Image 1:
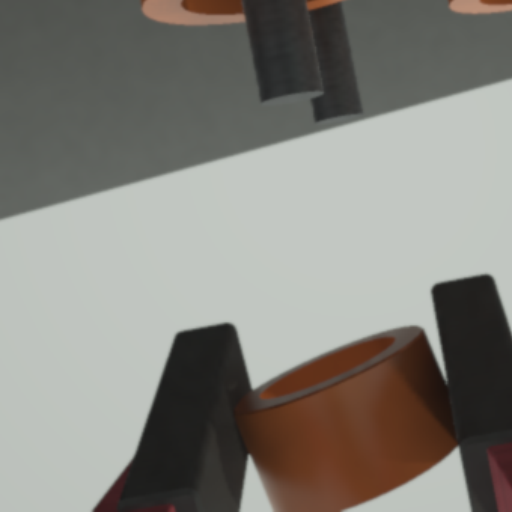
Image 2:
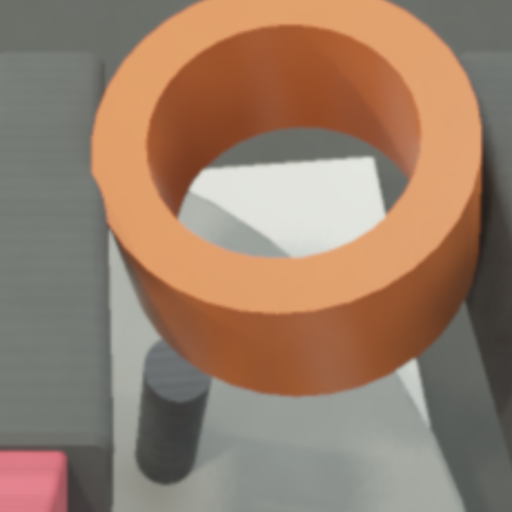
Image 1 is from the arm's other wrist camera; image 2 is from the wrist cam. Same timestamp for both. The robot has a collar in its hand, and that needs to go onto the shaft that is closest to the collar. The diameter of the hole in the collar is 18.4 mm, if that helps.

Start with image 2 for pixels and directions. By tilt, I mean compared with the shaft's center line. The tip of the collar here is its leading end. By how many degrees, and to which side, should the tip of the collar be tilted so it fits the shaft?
11.9° to the left
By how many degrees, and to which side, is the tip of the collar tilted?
11.9° to the right
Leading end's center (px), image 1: (327, 366)
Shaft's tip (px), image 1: (339, 119)
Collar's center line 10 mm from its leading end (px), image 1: (358, 441)
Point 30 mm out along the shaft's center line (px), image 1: (384, 352)
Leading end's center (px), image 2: (298, 232)
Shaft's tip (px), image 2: (178, 367)
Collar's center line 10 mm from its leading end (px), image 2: (286, 163)
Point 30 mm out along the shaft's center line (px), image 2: (200, 219)
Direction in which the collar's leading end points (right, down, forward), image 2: [0.20, 0.57, 0.79]
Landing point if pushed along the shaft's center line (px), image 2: (257, 380)
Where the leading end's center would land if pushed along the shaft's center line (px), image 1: (283, 129)
